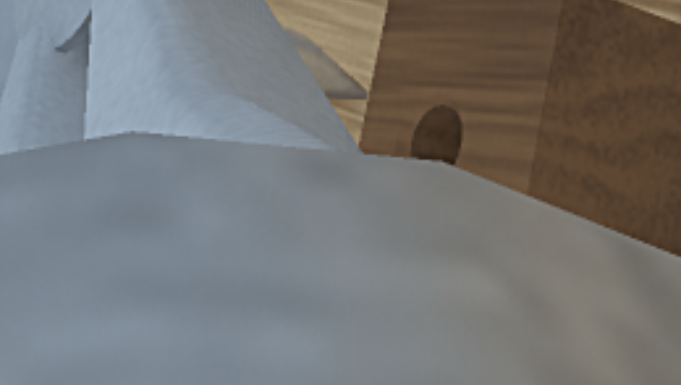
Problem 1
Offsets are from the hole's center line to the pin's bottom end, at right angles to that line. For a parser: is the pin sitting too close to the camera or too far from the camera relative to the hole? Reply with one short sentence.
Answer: It is too close to the camera.

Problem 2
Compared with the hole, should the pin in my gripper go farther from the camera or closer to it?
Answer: It should go farther from the camera.

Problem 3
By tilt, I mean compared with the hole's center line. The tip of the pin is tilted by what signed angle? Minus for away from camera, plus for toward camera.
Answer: -5°

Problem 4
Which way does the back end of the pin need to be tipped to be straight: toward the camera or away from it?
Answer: The back end needs to be tipped away from the camera.

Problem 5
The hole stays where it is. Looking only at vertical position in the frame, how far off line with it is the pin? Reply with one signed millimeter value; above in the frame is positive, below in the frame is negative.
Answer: +2.2 mm

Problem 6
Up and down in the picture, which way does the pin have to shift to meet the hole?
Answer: Down
